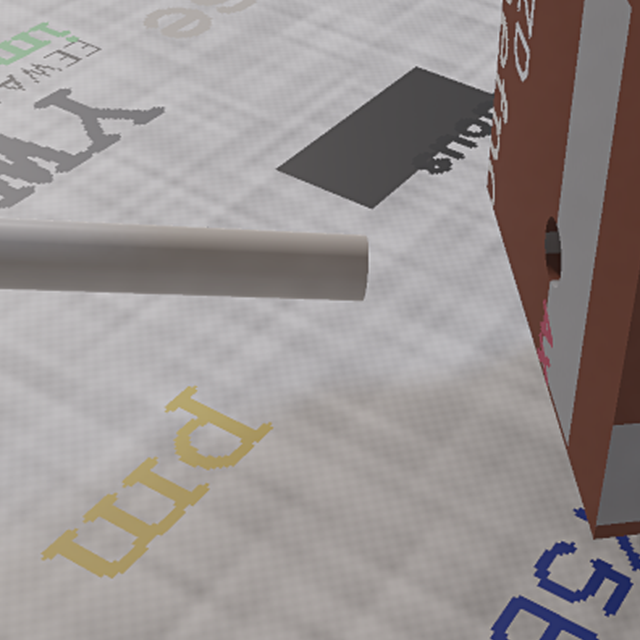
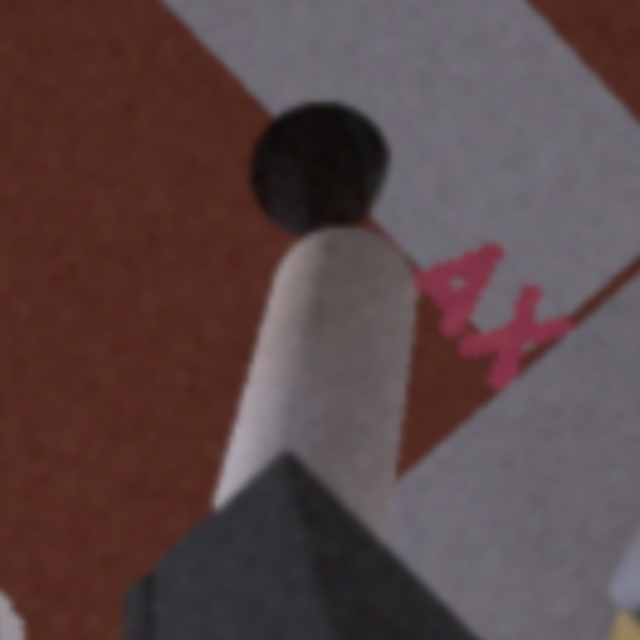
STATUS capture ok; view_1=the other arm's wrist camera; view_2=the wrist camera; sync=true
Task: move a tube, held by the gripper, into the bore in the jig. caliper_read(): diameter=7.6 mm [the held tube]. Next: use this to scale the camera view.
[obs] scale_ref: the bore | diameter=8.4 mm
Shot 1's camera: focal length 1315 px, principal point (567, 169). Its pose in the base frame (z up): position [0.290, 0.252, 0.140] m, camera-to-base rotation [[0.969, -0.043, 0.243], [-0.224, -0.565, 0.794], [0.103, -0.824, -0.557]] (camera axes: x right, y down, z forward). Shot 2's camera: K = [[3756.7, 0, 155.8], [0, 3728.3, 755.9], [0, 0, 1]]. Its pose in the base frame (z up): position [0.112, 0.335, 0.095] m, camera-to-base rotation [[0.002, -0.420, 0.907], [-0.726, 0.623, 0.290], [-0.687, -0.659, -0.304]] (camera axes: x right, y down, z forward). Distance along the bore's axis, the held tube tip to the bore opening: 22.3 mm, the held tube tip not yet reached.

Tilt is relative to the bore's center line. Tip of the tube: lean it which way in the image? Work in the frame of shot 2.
Left
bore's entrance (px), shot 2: (321, 170)
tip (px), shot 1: (363, 268)
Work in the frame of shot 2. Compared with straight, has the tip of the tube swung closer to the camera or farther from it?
farther
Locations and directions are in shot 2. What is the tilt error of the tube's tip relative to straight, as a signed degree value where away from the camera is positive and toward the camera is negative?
+4°
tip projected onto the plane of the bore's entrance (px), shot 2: (328, 180)
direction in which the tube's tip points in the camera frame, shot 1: [0.96, 0.06, 0.28]
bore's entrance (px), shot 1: (553, 252)
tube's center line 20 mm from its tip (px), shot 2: (325, 398)
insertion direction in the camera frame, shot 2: [0.00, -0.42, 0.91]
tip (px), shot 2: (345, 296)
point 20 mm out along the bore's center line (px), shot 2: (335, 273)
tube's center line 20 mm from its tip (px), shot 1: (182, 260)
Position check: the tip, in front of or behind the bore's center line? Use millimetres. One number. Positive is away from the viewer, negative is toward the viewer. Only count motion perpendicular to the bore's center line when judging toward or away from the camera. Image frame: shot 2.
1
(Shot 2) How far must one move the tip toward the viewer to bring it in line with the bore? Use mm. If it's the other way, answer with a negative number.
1
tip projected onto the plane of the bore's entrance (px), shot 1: (552, 256)
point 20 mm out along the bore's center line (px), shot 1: (384, 262)
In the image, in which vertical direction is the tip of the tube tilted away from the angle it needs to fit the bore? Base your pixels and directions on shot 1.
Down
